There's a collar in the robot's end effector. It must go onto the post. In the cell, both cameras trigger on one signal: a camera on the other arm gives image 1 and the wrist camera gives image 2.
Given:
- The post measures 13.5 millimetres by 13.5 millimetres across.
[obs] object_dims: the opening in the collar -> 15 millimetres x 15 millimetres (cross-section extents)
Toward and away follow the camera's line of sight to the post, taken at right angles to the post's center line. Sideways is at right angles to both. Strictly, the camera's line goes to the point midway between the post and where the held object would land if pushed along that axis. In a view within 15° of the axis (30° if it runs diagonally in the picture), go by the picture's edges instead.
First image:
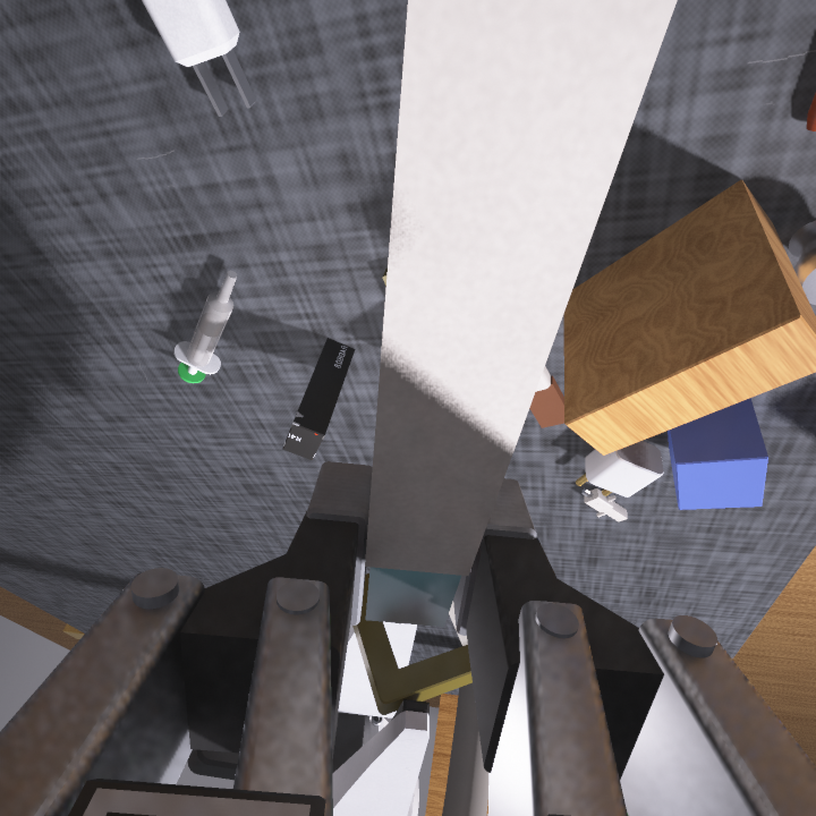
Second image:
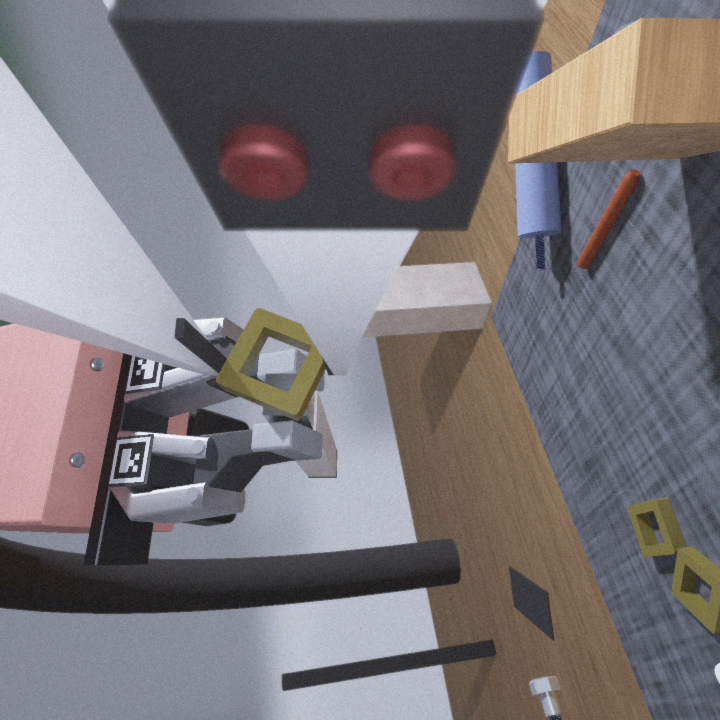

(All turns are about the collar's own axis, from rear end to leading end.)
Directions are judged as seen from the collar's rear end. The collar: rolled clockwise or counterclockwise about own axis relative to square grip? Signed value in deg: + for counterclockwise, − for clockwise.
-23
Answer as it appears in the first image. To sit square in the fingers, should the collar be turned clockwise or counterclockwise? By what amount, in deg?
Clockwise, 23 degrees
